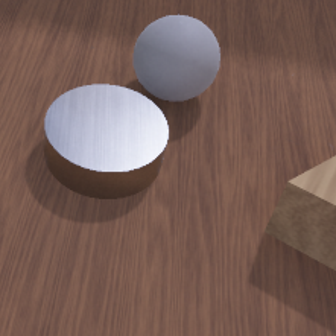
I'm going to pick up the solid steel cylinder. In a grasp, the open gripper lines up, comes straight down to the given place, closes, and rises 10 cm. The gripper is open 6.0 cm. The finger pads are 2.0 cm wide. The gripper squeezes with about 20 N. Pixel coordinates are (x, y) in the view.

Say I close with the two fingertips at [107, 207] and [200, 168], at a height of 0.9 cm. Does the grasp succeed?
No
